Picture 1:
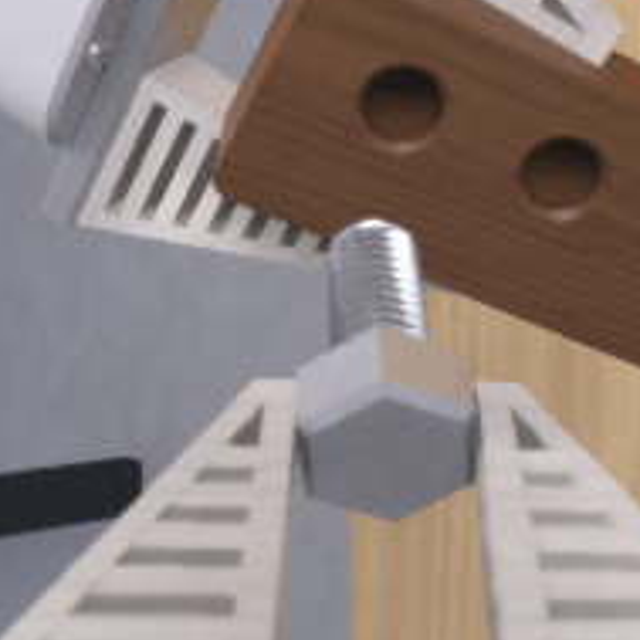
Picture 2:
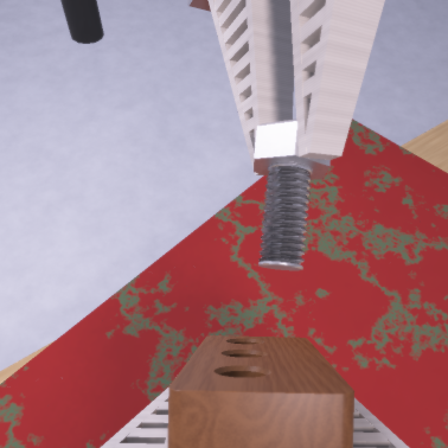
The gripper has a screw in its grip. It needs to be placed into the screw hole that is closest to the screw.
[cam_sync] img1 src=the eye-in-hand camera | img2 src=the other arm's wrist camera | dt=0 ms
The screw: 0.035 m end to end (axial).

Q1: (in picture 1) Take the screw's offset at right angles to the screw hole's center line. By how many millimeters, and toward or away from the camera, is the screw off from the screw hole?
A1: 7.5 mm away from the camera.
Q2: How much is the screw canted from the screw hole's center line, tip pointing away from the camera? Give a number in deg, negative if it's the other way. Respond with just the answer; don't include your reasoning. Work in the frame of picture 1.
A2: -6
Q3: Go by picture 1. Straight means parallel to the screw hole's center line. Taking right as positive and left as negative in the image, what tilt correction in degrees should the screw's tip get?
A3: 2°
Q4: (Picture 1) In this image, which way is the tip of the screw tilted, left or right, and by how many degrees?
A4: Left, 2 degrees
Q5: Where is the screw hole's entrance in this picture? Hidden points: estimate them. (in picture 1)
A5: [402, 109]
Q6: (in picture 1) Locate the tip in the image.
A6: [373, 255]
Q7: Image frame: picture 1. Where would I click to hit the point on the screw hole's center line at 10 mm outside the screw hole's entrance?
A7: [405, 141]
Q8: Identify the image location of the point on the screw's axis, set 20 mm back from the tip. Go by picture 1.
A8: [381, 363]
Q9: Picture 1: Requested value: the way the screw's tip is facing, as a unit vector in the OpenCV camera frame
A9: [-0.06, -0.51, 0.86]
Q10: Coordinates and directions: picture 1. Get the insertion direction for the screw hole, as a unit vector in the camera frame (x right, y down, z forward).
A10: [-0.03, -0.42, 0.91]
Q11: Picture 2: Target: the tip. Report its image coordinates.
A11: [280, 267]
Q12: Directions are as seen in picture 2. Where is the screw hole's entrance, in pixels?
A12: [242, 371]
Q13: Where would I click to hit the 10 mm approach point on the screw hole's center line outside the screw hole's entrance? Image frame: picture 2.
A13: [243, 332]
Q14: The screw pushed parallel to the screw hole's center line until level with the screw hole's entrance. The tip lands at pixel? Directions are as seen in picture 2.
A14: [277, 372]
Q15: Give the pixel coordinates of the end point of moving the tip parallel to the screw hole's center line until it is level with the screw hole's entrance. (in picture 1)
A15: [370, 156]
